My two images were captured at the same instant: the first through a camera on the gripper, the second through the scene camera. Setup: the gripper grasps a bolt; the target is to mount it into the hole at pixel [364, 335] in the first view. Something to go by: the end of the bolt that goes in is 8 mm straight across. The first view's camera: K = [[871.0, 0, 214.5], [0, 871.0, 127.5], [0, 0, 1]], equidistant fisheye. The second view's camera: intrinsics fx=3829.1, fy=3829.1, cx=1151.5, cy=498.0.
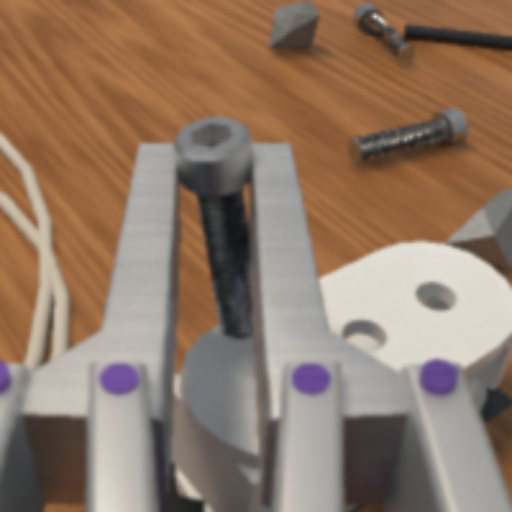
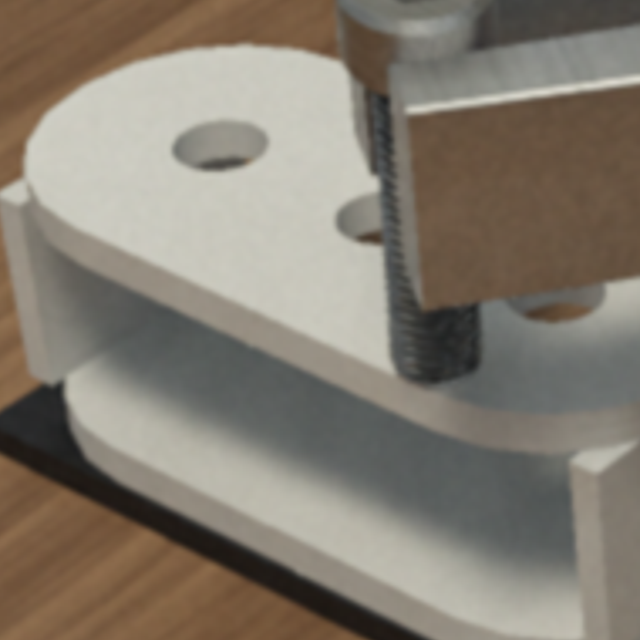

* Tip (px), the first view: [240, 326]
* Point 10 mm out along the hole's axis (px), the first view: [374, 297]
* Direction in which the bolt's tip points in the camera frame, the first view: [0.13, 0.84, 0.53]
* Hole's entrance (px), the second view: [384, 217]
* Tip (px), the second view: [436, 357]
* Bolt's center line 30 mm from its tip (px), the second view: [421, 95]
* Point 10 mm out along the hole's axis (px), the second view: [373, 123]
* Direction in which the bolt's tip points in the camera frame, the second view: [-0.10, 0.66, 0.74]
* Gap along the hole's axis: 0.8 mm
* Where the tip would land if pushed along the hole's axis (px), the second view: [437, 365]
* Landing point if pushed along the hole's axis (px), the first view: [240, 329]
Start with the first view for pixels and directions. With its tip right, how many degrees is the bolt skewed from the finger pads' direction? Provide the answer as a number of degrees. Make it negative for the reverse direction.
7
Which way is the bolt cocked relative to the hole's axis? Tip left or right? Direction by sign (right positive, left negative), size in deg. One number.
11
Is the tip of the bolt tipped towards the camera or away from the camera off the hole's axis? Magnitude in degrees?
Away, 2 deg
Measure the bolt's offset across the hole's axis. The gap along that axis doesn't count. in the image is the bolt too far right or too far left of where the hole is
too far left
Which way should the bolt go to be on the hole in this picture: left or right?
right
